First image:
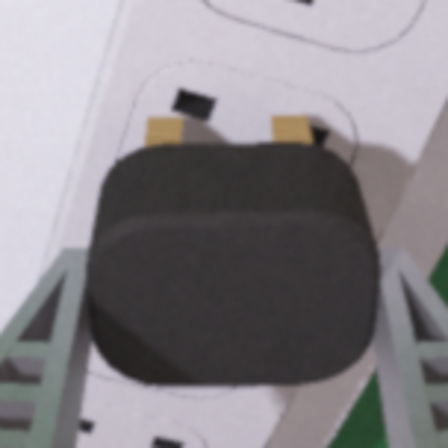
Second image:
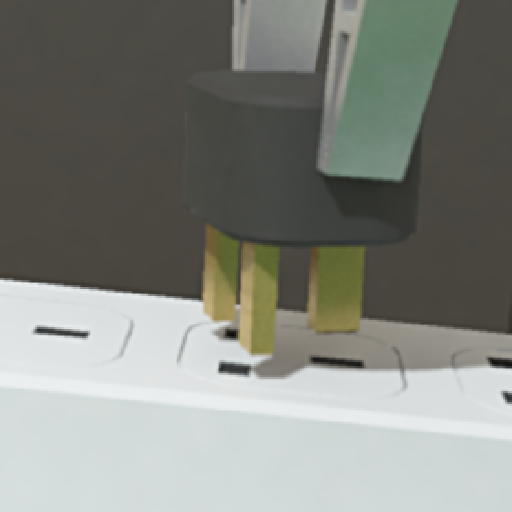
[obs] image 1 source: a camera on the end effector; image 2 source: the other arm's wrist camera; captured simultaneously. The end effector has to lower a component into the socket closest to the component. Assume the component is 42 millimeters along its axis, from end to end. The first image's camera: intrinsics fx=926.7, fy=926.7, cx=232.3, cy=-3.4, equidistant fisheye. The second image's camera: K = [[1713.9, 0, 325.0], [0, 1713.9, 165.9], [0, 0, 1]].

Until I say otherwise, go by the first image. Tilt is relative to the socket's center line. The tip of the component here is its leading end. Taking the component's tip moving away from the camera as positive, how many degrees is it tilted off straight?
3.4°
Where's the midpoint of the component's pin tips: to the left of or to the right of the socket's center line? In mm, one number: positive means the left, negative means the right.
1.4
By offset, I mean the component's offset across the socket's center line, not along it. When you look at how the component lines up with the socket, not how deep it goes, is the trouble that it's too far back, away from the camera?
No
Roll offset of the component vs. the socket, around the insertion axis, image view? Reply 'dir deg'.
ccw 18.5
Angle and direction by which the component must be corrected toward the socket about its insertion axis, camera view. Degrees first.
18.5° clockwise
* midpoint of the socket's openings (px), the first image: (234, 162)
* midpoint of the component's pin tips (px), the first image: (227, 170)
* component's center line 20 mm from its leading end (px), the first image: (230, 230)
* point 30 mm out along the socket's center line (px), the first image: (236, 262)
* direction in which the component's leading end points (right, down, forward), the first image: [-0.03, -0.33, 0.94]
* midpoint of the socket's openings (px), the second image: (292, 357)
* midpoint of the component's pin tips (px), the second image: (291, 332)
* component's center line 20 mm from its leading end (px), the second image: (296, 214)
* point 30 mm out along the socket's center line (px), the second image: (312, 182)
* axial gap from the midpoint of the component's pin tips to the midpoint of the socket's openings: 4.7 mm
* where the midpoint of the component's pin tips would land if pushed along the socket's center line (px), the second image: (288, 359)
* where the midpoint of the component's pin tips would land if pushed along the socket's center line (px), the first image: (226, 156)
